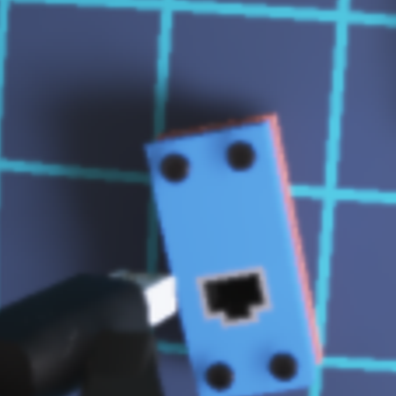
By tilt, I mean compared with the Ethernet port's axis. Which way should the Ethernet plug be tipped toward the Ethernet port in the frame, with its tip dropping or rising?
dropping
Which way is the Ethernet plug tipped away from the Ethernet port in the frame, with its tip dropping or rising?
rising
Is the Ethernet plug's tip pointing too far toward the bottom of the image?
No
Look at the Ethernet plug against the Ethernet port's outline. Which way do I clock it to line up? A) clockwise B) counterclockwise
B
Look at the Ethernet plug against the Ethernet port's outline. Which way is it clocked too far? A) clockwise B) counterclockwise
A
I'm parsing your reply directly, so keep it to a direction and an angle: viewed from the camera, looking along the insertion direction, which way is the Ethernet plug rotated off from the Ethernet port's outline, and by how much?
clockwise 10°
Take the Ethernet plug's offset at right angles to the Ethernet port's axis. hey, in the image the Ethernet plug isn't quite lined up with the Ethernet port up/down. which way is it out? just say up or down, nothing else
up
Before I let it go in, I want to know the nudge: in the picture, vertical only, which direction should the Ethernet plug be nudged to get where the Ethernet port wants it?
Down
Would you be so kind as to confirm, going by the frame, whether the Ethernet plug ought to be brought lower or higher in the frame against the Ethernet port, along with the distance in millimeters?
Lower, 5.2 mm
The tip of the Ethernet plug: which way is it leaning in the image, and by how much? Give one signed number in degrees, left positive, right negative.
-16°
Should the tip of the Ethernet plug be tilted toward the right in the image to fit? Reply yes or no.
no
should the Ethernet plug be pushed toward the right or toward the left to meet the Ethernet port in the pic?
toward the right
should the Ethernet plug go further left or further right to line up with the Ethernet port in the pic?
further right
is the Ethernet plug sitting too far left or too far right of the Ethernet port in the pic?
too far left
